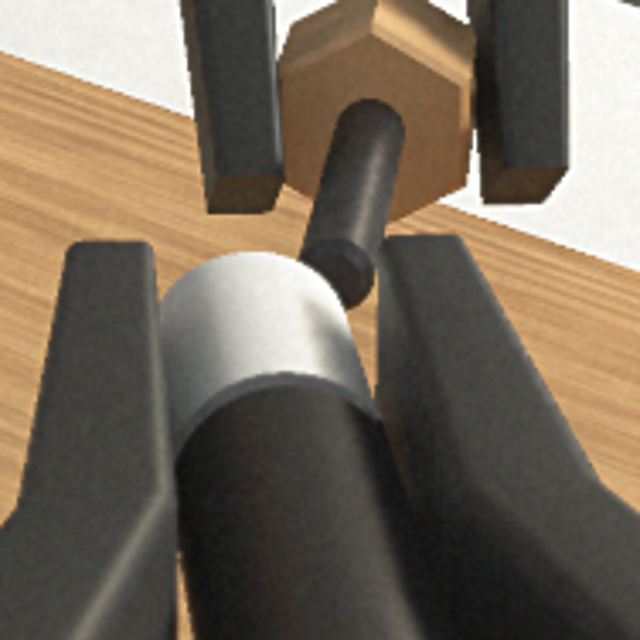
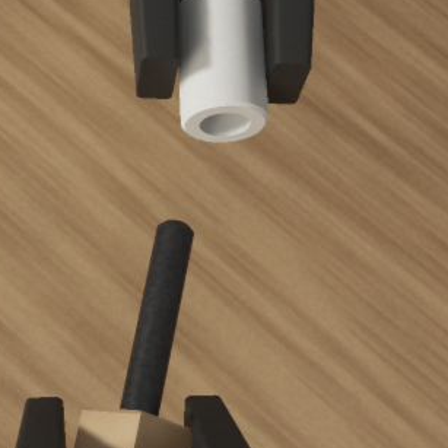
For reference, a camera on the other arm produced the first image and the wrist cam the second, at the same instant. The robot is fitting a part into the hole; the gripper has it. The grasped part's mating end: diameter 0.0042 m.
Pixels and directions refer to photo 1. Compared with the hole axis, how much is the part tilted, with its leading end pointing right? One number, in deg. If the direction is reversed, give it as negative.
-13
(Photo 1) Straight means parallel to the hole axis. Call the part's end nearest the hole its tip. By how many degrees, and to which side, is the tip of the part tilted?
13° to the left
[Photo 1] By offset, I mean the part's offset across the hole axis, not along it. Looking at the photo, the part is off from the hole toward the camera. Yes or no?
No
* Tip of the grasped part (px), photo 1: (333, 279)
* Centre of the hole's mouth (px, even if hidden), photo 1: (246, 343)
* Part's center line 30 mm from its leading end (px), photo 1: (379, 95)
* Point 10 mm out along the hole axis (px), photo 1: (227, 266)
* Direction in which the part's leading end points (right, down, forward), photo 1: [-0.09, 0.34, -0.93]
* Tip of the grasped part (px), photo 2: (176, 225)
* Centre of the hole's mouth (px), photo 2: (224, 124)
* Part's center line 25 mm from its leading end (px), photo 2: (133, 441)
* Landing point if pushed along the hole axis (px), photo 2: (172, 130)
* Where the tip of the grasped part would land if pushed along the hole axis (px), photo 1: (364, 368)
